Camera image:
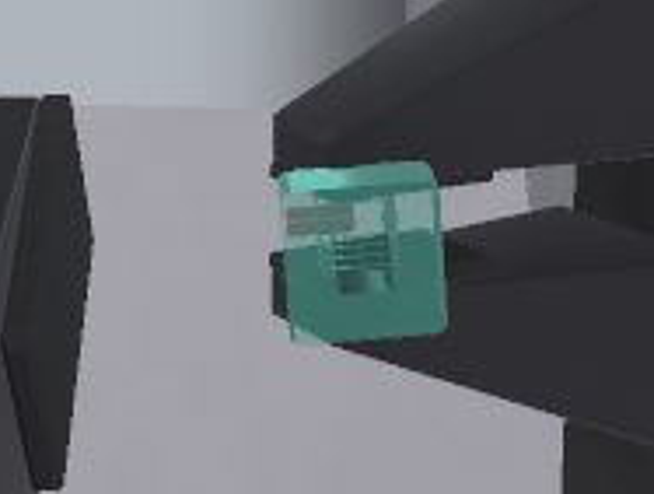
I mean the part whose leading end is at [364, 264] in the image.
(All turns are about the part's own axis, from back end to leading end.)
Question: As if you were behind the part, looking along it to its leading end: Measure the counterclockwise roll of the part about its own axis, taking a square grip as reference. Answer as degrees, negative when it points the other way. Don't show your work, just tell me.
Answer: -5
